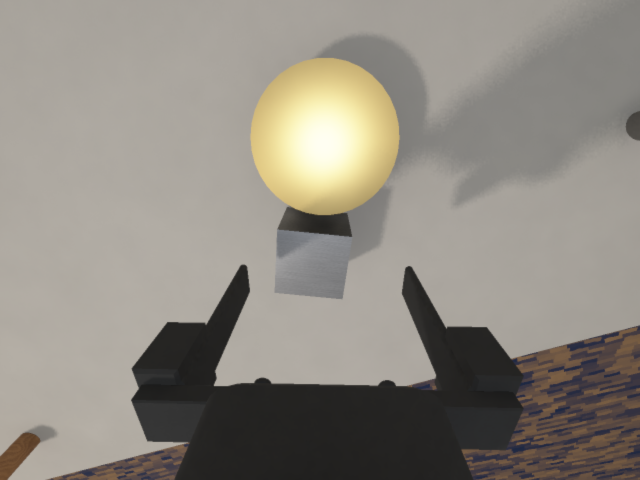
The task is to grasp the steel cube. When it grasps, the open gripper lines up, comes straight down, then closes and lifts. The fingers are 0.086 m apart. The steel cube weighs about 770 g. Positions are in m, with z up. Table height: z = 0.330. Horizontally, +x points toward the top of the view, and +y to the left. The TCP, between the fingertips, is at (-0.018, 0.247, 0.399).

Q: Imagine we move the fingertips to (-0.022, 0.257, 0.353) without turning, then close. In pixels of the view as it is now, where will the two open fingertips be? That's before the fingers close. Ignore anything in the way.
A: (252, 248) and (371, 249)

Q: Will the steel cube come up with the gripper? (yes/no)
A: yes

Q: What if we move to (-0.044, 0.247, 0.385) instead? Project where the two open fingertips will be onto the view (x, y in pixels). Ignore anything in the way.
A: (259, 300) and (392, 302)

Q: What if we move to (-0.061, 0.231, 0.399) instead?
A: (281, 338) and (420, 340)

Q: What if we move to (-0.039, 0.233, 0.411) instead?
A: (273, 321) and (430, 324)
